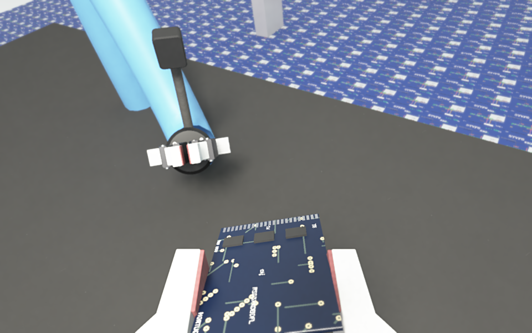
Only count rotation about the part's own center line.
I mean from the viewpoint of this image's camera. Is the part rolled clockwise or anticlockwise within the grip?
anticlockwise
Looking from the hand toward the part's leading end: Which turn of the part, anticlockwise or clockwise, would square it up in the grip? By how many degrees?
12° clockwise
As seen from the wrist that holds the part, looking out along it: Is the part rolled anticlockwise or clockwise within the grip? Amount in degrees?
12° anticlockwise
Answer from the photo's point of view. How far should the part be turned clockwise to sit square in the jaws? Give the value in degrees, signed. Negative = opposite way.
12
